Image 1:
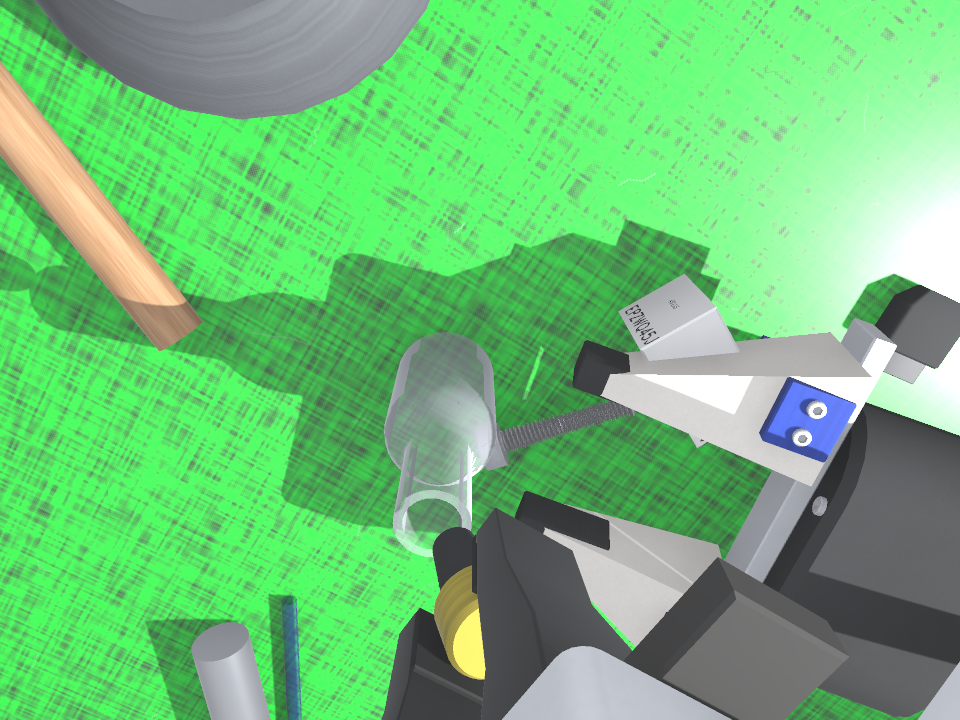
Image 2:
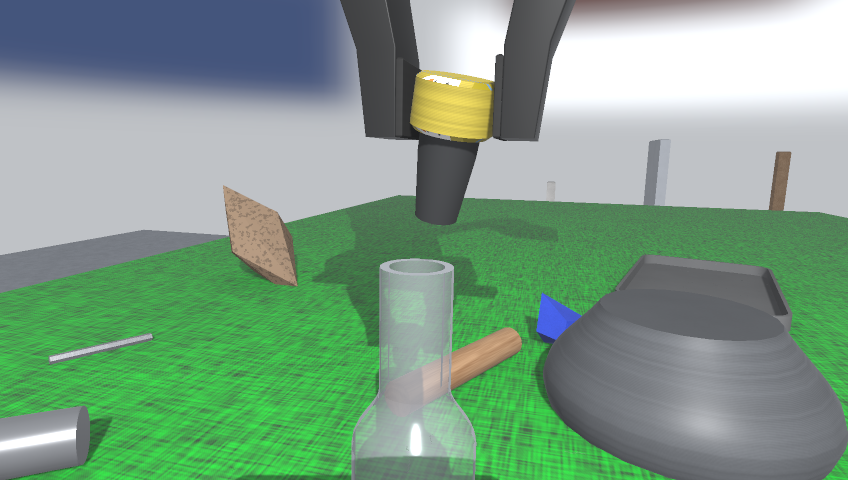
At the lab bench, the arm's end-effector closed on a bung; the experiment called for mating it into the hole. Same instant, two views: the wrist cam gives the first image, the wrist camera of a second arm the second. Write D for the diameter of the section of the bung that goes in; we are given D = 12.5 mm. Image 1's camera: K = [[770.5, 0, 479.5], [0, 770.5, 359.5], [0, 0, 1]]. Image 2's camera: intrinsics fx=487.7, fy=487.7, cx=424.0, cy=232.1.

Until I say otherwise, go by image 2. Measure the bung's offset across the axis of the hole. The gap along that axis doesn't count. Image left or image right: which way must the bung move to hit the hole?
Image left
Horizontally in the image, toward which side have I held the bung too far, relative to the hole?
The right.
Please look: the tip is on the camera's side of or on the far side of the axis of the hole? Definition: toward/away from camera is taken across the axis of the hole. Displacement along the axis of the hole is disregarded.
Camera's side
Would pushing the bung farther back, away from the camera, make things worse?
No
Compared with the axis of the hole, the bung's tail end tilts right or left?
Right
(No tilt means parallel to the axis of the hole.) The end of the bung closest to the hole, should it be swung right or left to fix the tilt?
It should be swung right.
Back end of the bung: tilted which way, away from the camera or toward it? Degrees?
Toward the camera, 14°
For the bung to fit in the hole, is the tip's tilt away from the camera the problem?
Yes
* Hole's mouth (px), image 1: (432, 524)
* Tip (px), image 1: (454, 547)
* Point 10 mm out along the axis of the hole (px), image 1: (429, 551)
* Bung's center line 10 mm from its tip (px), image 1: (467, 574)
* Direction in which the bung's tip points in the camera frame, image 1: [-0.27, -0.30, 0.92]
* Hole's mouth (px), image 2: (417, 266)
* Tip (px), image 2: (435, 216)
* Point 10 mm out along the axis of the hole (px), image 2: (417, 224)
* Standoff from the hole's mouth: 12.4 mm
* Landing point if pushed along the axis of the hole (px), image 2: (434, 271)
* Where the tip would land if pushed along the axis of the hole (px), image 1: (456, 514)
